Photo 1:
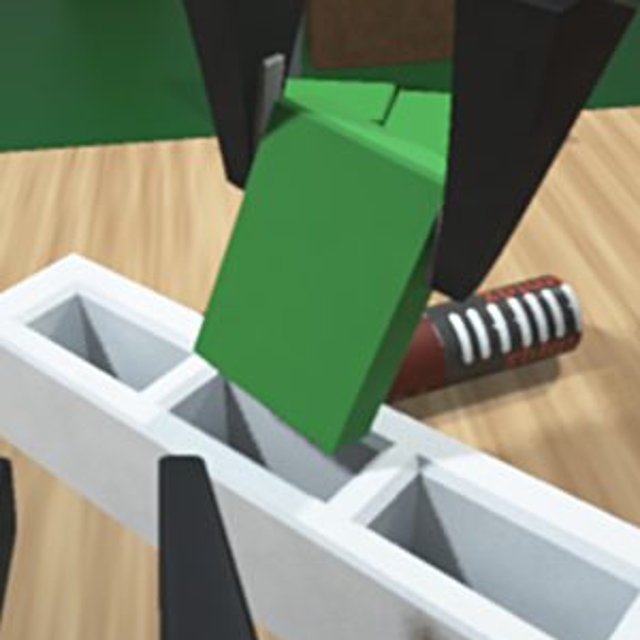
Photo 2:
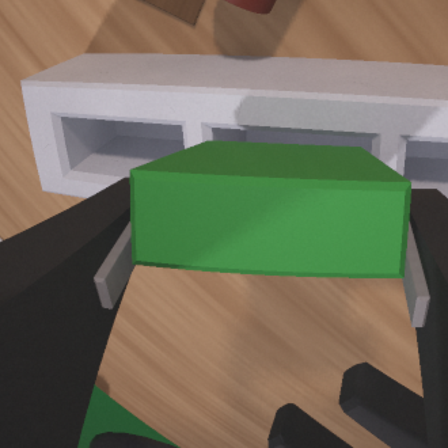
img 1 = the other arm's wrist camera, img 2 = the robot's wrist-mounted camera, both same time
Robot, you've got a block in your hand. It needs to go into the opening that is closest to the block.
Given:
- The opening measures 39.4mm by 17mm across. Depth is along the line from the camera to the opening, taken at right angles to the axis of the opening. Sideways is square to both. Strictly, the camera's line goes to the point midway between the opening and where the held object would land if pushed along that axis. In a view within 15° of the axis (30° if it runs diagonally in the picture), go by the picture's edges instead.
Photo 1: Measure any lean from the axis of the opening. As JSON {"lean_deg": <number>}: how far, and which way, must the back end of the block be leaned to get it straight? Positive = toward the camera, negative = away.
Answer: {"lean_deg": 8.2}
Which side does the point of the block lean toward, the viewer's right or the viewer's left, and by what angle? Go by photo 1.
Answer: The viewer's left, 19.5°
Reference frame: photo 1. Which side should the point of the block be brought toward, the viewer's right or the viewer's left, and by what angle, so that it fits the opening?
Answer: The viewer's right, 19.5°
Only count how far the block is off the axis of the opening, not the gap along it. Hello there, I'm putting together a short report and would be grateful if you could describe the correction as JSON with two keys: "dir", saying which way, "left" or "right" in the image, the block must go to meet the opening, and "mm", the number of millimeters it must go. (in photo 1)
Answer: {"dir": "left", "mm": 1.4}
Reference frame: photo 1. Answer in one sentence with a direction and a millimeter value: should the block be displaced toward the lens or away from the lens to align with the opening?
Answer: It should be displaced 1.6 mm toward the lens.
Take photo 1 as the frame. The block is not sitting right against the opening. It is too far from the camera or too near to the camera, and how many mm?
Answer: Too far from the camera, by 1.6 mm.
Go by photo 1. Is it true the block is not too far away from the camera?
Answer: No
